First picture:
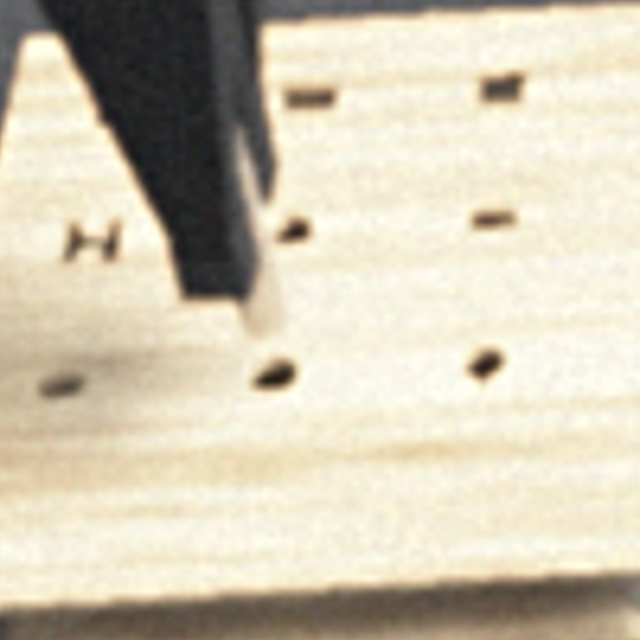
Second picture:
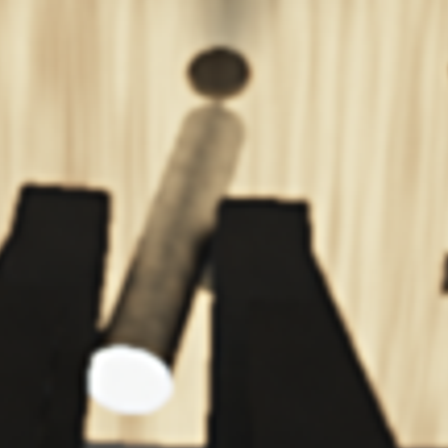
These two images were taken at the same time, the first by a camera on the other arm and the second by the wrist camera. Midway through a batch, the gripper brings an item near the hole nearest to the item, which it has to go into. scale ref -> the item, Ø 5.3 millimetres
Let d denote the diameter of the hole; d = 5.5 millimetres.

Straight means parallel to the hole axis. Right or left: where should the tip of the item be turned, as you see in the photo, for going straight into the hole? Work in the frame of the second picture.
left
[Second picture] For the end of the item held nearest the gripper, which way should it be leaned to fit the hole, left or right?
right
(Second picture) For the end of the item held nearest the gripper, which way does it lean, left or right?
left
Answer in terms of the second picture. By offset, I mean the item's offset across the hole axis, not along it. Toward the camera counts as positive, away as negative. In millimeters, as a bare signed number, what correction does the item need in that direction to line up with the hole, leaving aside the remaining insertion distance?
0.7
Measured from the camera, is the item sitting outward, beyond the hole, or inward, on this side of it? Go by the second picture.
Outward
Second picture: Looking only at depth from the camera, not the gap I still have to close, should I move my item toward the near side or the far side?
Toward the near side.
